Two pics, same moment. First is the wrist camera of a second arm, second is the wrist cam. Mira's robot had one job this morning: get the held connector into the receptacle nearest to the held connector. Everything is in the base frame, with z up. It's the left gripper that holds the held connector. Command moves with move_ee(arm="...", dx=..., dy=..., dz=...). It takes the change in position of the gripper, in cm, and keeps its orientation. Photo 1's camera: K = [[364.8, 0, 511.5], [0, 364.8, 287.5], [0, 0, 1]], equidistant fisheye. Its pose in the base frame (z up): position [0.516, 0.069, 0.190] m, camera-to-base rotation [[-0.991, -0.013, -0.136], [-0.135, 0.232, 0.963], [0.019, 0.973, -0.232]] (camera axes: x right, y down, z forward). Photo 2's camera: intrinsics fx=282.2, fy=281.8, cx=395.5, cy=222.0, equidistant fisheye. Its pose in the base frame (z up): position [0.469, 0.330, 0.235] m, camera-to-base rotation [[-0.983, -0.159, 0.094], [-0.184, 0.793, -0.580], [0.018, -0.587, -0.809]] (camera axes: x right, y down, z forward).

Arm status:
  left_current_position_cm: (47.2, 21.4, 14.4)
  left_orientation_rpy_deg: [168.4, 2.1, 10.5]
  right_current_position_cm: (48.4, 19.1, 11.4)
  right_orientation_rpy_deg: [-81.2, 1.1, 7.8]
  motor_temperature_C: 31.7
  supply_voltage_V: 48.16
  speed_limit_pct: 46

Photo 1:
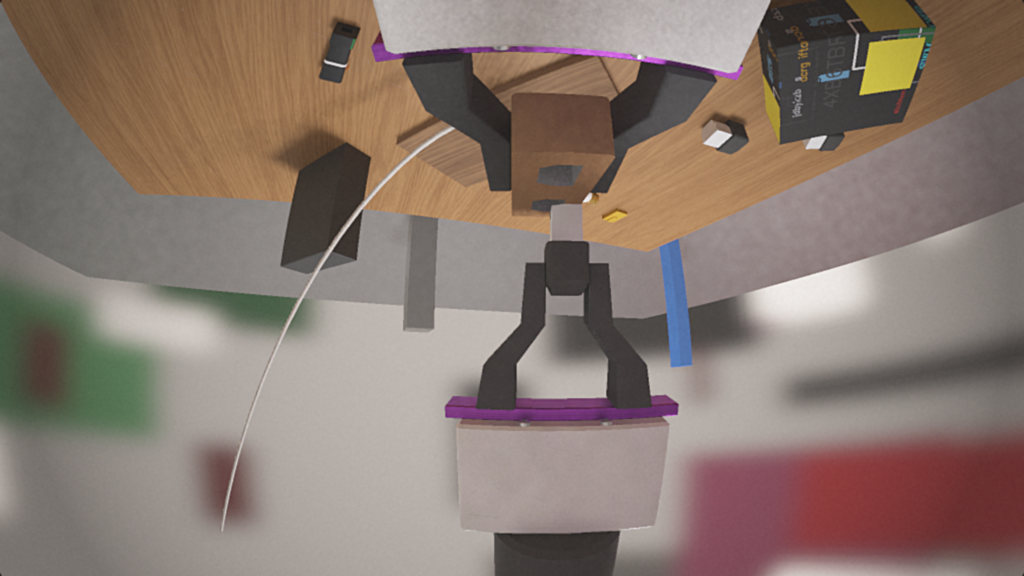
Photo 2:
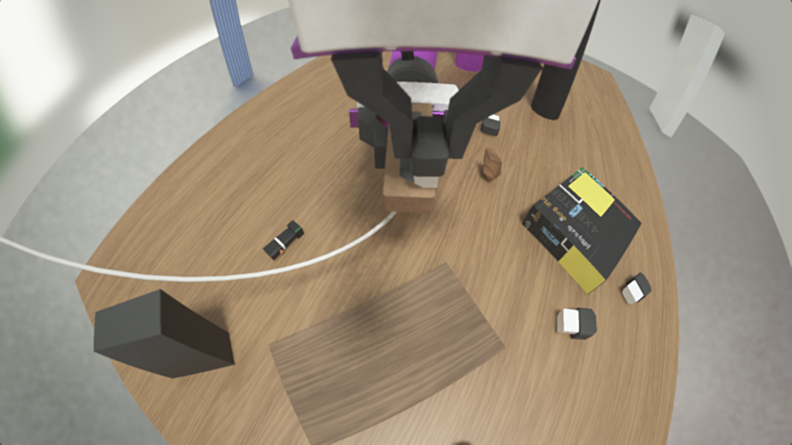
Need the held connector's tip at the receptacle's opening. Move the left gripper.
move_ee(arm="left", dx=0.9, dy=-0.4, dz=0.1)
